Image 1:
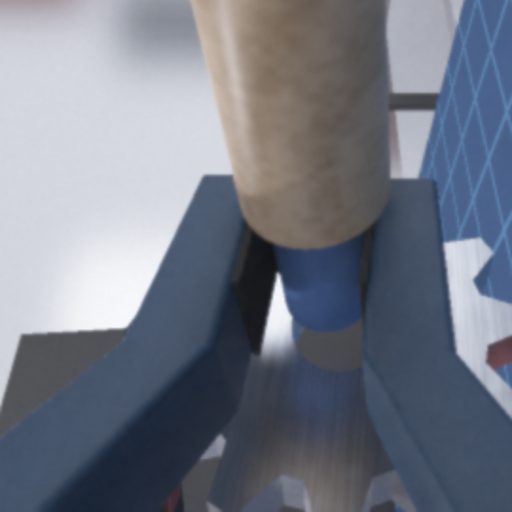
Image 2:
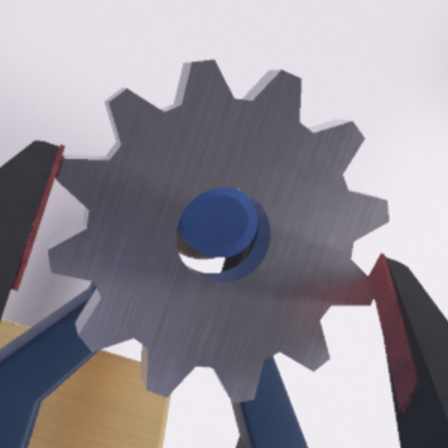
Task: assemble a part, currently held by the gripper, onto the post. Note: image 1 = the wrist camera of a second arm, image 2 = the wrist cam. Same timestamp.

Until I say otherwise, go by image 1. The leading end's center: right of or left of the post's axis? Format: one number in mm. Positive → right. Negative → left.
1.3

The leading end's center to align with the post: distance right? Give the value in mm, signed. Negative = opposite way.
-1.3

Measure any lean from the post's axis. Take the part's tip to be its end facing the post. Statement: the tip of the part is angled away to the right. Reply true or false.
true

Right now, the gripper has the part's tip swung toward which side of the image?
Right

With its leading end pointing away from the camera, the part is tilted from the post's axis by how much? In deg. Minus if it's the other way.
2

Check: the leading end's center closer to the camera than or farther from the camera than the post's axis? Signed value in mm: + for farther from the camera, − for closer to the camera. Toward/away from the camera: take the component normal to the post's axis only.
-1.7

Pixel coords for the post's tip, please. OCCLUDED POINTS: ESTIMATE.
(331, 298)

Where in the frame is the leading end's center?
(343, 321)

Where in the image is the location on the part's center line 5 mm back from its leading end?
(342, 341)

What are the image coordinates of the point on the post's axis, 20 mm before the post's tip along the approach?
(340, 369)

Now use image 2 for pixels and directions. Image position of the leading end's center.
(213, 227)

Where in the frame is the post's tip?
(222, 221)

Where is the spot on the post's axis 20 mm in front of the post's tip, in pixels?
(243, 230)

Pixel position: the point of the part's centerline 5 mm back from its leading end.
(219, 232)

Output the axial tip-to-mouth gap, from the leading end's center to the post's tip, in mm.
3.8 mm

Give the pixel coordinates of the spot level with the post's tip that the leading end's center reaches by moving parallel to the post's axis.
(210, 226)

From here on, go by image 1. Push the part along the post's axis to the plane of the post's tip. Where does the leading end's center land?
(341, 307)
